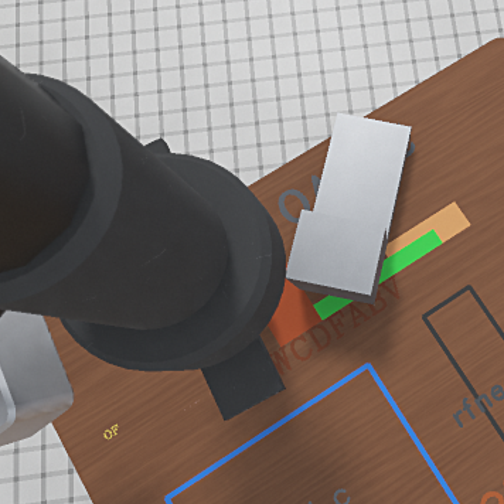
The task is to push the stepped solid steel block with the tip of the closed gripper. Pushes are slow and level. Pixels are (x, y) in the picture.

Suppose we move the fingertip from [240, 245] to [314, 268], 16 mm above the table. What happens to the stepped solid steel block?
It slides, and turns counterclockwise by about 15° (seen from above).
